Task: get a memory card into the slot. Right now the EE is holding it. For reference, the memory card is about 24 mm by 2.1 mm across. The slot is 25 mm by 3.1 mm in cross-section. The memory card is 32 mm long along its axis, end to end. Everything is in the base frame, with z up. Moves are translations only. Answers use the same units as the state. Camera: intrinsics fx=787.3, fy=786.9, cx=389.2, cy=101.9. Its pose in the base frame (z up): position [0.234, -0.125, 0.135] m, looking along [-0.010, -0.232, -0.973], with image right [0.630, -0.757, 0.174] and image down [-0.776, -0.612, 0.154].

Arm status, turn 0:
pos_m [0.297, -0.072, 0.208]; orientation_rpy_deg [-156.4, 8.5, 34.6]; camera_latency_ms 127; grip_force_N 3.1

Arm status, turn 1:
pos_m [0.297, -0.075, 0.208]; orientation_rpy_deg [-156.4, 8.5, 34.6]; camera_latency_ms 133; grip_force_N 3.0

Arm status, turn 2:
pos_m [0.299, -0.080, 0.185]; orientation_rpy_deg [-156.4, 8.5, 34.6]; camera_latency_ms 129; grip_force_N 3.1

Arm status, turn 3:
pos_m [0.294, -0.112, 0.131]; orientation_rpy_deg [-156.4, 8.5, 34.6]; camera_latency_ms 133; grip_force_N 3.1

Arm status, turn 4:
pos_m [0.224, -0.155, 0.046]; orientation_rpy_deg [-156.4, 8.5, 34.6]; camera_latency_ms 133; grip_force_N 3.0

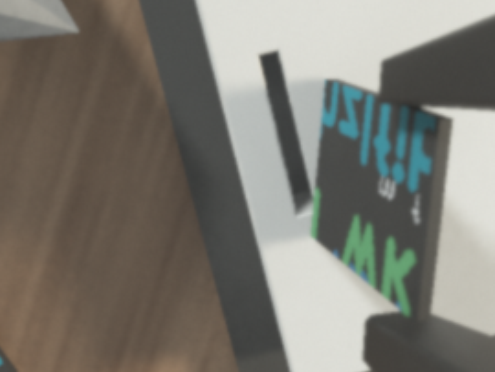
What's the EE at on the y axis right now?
-0.155 m

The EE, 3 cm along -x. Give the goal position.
[0.194, -0.155, 0.046]

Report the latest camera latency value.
133 ms

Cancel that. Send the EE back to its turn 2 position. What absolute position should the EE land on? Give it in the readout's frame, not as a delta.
[0.299, -0.080, 0.185]
